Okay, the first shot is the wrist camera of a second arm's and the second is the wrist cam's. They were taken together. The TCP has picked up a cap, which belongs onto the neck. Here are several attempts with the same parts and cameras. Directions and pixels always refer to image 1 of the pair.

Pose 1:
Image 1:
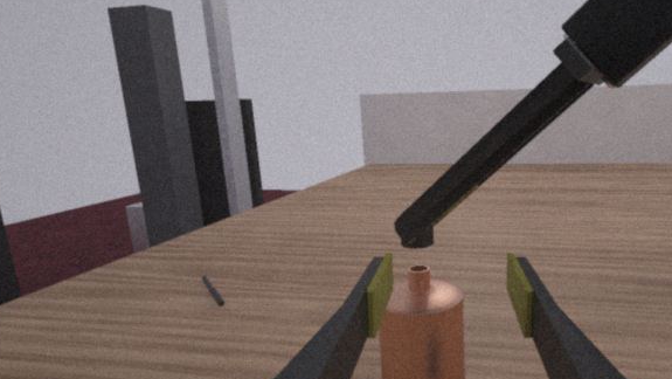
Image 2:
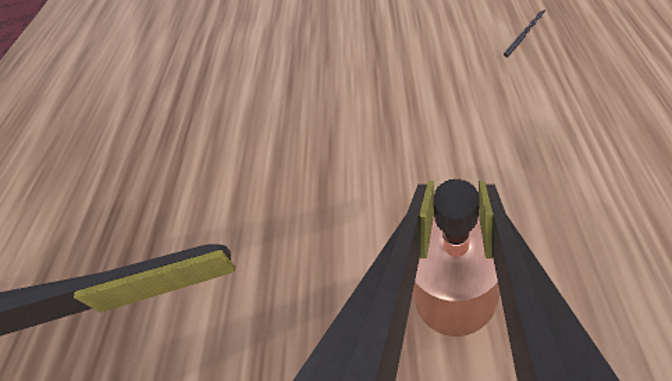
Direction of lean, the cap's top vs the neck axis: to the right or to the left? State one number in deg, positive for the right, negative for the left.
0.0
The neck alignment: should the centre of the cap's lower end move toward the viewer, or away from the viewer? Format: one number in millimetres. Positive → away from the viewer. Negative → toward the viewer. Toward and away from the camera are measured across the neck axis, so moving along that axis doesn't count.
0
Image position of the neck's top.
(418, 268)
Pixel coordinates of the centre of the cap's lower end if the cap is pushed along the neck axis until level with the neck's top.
(418, 268)

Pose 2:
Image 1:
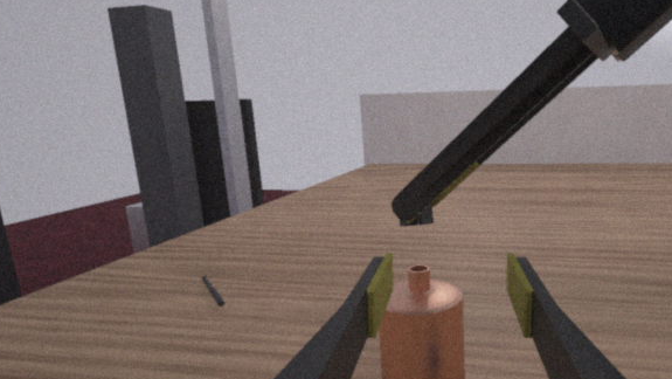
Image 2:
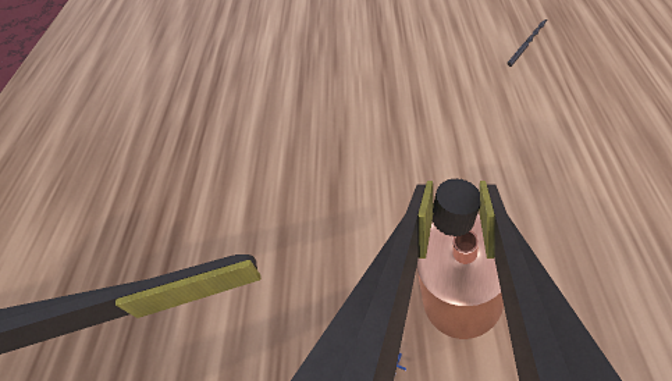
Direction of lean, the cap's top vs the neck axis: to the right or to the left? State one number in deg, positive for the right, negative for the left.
-2.5
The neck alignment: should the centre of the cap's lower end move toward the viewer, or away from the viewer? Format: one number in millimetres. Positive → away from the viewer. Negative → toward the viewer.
6
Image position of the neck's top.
(418, 268)
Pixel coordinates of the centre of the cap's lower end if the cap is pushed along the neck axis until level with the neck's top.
(419, 272)

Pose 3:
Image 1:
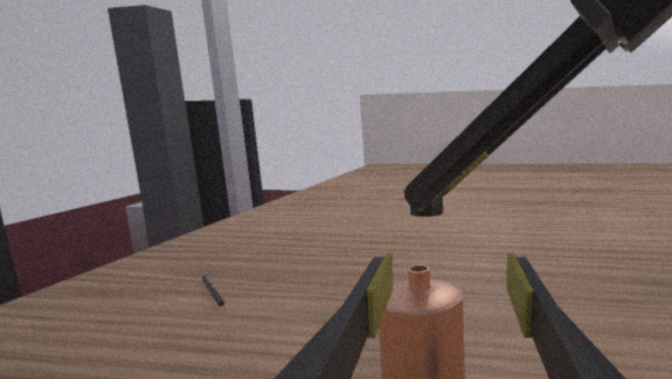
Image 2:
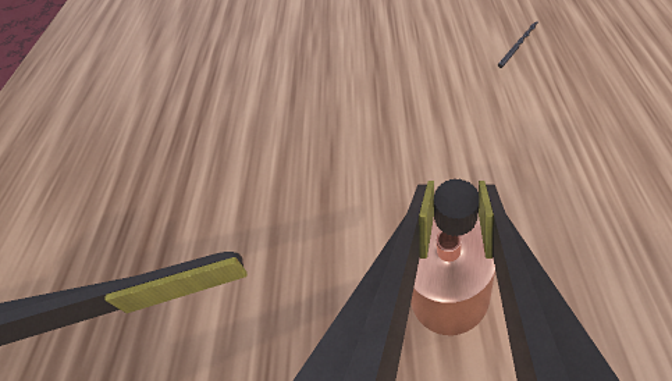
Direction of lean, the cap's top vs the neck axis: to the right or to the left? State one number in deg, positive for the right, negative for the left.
0.6
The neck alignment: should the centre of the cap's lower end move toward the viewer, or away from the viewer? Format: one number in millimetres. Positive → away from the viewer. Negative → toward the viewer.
-1
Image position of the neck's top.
(418, 268)
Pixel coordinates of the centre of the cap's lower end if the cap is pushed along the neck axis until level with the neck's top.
(429, 267)

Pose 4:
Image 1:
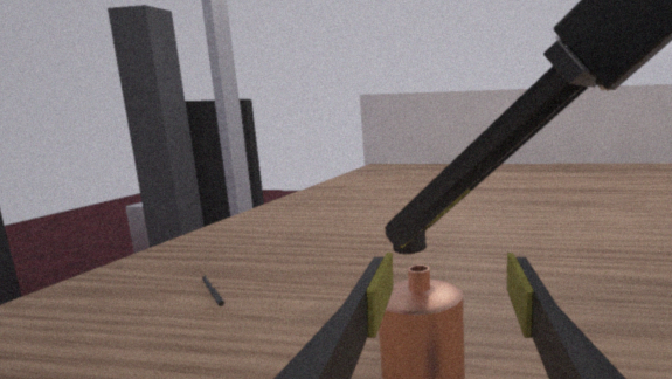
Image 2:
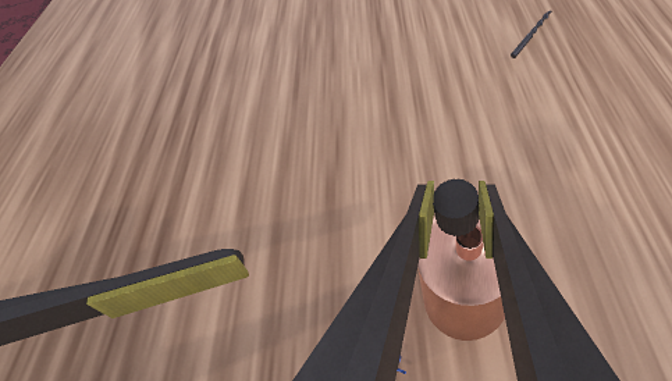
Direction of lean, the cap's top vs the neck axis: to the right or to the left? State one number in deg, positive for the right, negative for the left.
-2.2
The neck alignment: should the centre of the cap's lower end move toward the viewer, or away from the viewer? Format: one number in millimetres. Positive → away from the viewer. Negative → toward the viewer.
3
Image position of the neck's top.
(418, 268)
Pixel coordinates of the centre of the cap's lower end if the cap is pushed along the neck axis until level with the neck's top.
(411, 271)
